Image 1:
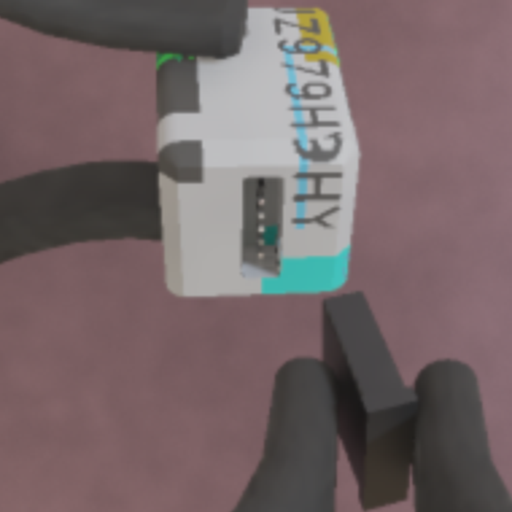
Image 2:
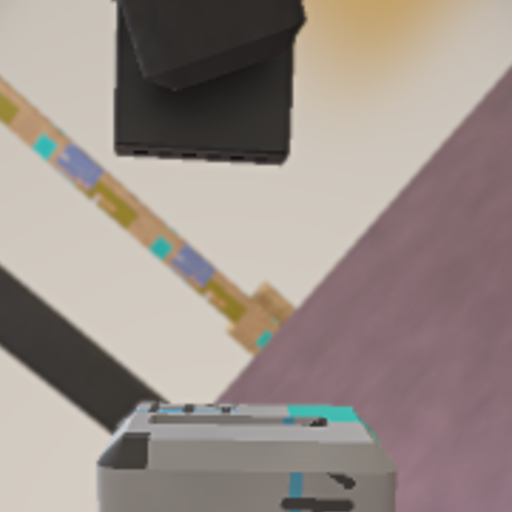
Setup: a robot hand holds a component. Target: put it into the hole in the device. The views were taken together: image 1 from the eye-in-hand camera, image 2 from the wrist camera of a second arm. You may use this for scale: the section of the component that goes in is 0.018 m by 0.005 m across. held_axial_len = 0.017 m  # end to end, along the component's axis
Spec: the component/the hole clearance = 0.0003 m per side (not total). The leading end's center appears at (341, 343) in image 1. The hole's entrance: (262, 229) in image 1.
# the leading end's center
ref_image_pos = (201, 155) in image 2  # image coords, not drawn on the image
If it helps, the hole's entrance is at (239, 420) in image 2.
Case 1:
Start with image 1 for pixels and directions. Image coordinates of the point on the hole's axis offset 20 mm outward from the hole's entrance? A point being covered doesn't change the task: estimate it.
(274, 334)

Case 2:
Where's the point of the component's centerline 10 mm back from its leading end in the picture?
(367, 407)

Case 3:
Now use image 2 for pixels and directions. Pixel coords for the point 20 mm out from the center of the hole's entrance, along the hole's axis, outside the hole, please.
(243, 218)

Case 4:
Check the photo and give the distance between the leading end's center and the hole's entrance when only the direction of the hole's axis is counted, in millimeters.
26.1 mm

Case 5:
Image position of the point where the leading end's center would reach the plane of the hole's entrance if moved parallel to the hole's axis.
(199, 408)

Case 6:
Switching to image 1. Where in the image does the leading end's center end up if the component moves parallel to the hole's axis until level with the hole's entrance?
(316, 203)

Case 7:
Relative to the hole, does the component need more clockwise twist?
Yes.

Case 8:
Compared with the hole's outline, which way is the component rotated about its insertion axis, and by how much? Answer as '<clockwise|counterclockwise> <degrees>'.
counterclockwise 4

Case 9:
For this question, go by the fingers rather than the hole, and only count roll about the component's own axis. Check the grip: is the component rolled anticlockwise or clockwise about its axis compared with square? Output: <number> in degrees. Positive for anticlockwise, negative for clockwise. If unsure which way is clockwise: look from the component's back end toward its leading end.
-1

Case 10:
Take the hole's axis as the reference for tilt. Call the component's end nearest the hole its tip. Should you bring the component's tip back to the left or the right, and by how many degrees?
The right, 10°

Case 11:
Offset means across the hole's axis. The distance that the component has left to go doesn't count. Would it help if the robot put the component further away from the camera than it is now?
Yes

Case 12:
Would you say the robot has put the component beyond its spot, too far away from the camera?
No

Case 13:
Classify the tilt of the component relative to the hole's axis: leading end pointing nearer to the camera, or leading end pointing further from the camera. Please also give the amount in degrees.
nearer, 3°

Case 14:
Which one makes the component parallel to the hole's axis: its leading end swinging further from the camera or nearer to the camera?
further

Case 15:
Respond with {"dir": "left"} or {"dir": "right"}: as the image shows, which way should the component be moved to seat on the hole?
{"dir": "left"}

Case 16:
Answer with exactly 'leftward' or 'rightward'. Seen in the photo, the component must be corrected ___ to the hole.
leftward

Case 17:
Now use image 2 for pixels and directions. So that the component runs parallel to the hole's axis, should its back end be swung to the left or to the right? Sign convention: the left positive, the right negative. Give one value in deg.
1

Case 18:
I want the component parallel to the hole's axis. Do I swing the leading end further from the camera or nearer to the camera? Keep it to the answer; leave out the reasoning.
further

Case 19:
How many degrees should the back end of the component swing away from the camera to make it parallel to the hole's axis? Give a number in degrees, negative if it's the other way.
-10
